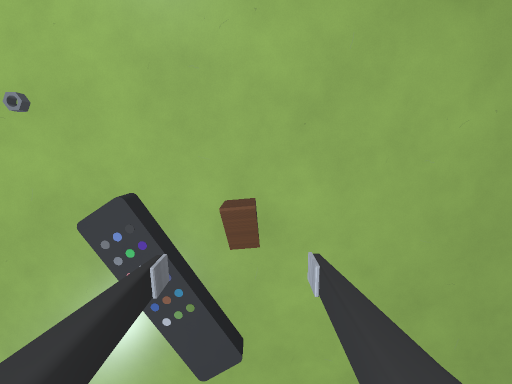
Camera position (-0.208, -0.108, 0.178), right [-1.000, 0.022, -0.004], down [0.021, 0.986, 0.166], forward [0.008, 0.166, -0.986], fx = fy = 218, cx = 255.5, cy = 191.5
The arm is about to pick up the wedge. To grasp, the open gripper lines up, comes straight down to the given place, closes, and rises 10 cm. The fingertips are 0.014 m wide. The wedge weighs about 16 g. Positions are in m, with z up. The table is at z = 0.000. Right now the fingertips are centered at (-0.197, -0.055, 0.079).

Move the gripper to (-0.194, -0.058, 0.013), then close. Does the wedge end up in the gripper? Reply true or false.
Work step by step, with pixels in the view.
Open fingertips: (197, 221) and (284, 220)
Their height above the table: 0.013 m
Way in: clear.
The fingers overlap it by 0.012 m from their tips.
Width at the pads: 0.026 m
Once gripped, the pads press on it head-on.
Weight: about 16 g
Center of mass: (241, 220), 0.001 m horizontally from the middle of where it's gripped
The pads can hold that.
Answer: true
